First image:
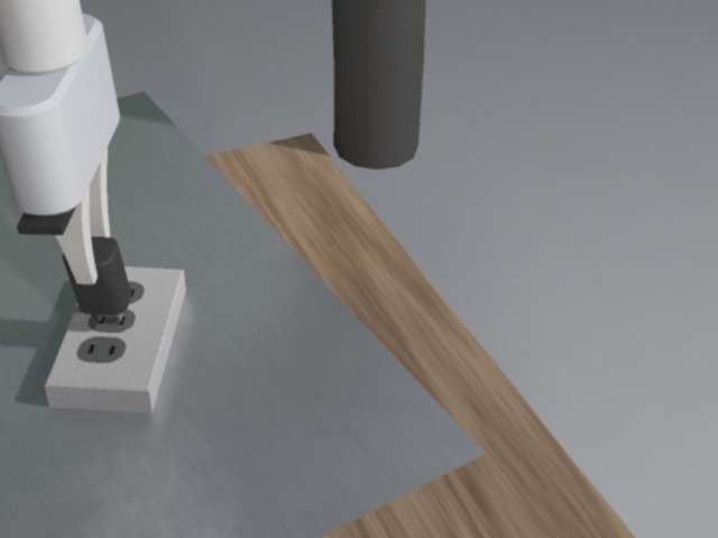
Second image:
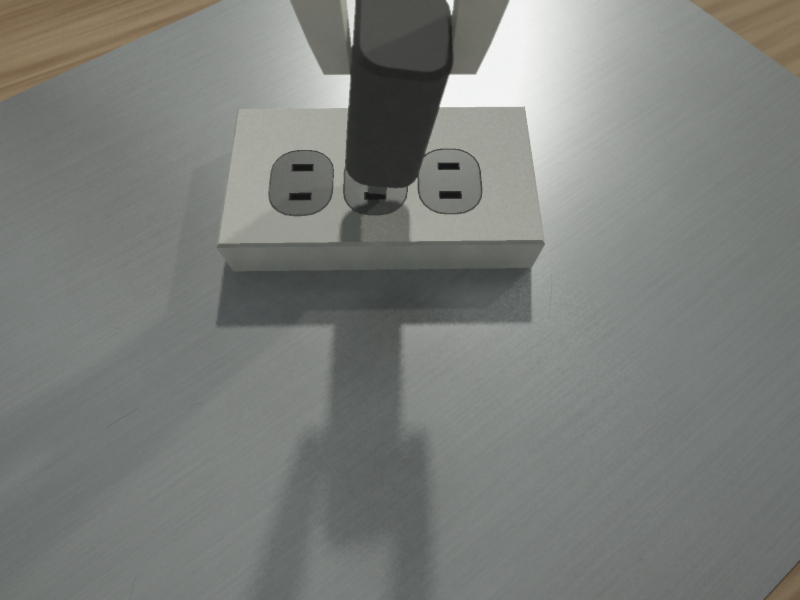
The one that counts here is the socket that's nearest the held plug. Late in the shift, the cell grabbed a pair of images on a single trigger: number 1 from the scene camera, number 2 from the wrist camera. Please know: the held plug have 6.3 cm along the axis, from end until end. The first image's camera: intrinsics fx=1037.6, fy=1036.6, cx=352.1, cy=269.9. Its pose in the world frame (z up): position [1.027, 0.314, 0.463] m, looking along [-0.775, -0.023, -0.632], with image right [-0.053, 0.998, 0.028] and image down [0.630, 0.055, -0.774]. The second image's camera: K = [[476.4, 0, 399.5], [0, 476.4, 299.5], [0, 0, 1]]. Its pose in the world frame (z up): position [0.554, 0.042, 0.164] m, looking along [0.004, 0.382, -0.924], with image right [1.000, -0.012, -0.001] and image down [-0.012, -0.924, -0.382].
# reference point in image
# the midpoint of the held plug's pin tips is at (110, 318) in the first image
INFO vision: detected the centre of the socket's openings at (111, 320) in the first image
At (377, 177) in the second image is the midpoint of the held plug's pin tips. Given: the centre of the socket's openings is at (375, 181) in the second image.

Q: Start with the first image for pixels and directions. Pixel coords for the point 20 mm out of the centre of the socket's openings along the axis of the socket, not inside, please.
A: (108, 296)
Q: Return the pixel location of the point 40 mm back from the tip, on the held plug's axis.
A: (97, 275)
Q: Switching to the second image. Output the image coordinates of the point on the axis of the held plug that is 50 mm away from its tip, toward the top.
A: (397, 67)
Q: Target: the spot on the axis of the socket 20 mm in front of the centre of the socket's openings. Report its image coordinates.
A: (372, 143)
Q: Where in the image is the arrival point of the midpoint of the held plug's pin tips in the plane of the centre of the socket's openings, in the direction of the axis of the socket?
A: (377, 181)
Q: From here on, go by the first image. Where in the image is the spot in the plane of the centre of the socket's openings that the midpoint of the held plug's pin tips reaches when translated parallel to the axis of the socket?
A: (111, 320)
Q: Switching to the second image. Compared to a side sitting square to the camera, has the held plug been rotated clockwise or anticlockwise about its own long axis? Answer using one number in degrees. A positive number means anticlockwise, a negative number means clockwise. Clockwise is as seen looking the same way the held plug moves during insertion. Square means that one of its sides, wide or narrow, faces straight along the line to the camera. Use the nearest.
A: 7.6
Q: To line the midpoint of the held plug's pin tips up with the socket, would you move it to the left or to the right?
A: left
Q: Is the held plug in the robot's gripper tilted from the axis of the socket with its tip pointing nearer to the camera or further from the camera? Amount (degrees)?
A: further, 3.2°
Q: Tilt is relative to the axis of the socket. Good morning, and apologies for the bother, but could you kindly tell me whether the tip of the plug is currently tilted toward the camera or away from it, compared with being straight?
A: Away
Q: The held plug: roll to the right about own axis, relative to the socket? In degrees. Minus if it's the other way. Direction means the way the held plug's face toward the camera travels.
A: -0.7
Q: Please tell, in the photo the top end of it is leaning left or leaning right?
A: right
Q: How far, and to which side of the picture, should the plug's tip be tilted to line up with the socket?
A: 8.3° to the right
